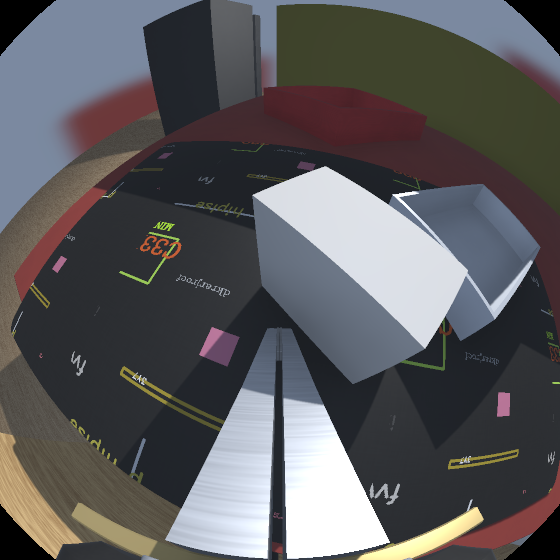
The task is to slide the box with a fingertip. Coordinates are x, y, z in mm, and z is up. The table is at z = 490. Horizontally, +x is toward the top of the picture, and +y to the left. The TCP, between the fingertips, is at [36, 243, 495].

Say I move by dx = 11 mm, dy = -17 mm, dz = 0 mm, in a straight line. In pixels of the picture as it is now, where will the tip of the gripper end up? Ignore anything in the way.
[306, 315]

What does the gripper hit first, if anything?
The box
